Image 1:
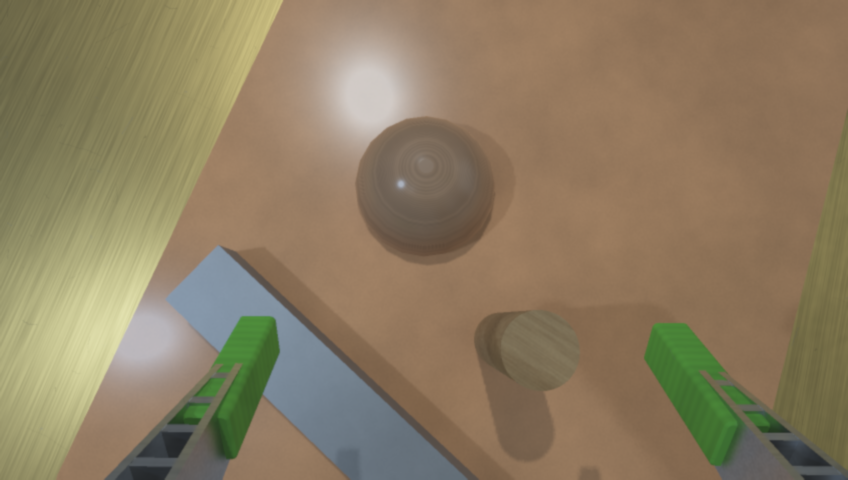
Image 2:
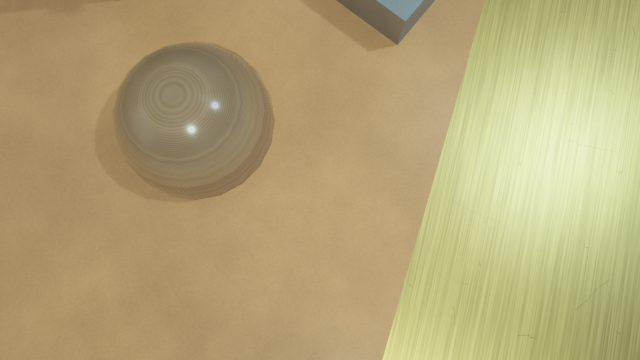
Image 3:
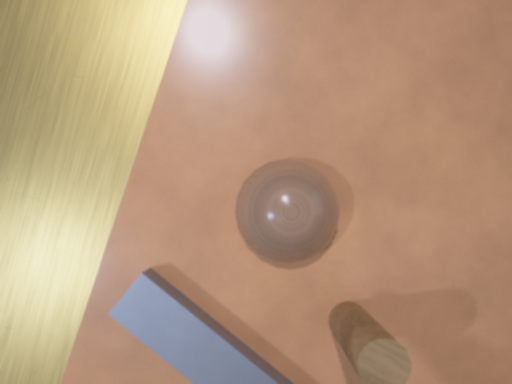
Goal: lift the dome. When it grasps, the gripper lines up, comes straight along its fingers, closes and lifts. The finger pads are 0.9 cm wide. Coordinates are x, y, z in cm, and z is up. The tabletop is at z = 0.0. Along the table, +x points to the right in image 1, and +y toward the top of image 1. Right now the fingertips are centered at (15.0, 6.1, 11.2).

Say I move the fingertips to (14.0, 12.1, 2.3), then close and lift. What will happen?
It slips out of the fingers as they lift.

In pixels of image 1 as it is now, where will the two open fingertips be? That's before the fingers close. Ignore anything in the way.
(320, 190) and (522, 194)

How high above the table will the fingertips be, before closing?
2.3 cm
